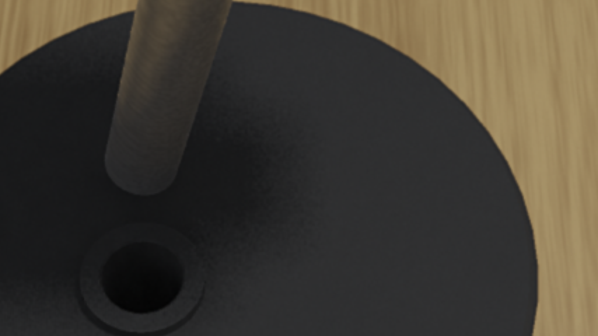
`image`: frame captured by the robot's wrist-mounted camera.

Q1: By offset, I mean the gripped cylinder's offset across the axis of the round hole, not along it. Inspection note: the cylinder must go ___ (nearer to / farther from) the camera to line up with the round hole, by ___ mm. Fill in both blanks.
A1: Nearer to, 17.0 mm
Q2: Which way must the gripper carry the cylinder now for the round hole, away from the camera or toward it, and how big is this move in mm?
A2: Toward the camera, 17.0 mm.
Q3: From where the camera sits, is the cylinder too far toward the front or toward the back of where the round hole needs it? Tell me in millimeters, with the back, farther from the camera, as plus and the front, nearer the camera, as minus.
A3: +17.0 mm
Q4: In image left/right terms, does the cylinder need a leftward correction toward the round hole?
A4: Yes
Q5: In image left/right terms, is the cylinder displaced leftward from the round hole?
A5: No
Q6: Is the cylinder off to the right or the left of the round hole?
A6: It's off to the right.
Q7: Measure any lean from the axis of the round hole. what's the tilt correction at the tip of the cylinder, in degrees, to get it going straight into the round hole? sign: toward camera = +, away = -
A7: +4°
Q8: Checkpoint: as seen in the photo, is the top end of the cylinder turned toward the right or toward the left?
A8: right
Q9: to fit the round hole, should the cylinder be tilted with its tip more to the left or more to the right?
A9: right
